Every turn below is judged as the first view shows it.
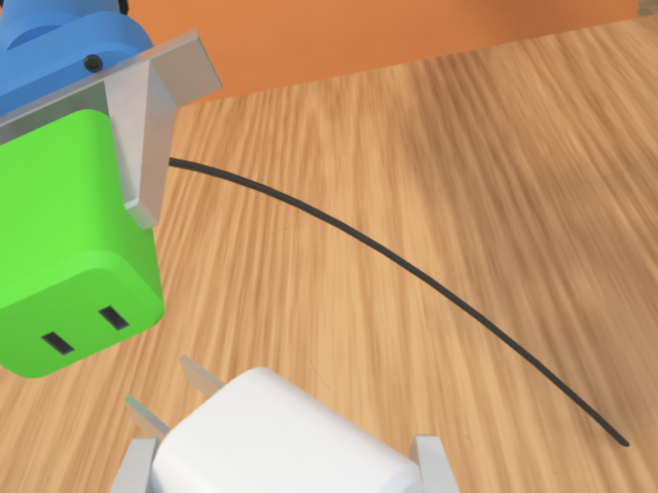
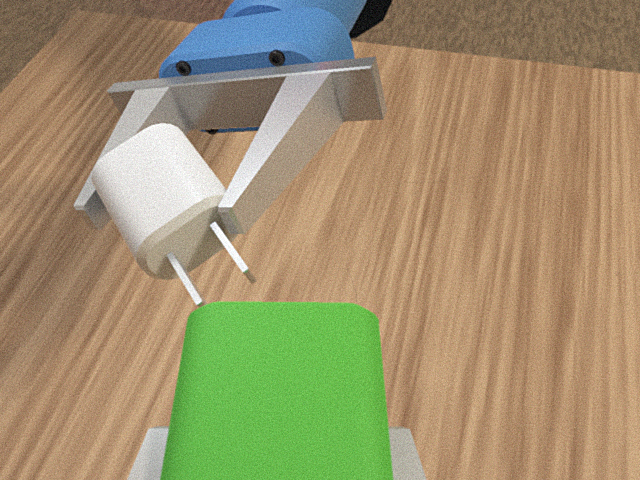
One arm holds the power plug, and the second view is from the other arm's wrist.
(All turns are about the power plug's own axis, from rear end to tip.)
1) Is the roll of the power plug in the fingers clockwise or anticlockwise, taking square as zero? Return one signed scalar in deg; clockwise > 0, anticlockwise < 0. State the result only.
-9
